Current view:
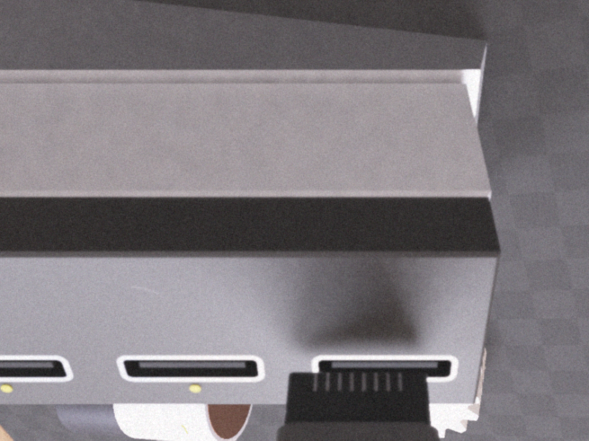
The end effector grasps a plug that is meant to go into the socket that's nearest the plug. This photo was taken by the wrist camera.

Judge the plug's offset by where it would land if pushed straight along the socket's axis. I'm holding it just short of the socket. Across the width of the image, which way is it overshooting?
To the left.

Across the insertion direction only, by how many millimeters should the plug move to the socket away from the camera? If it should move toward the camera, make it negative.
+3 mm

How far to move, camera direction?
3 mm away from the camera.

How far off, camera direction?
3 mm too close to the camera.
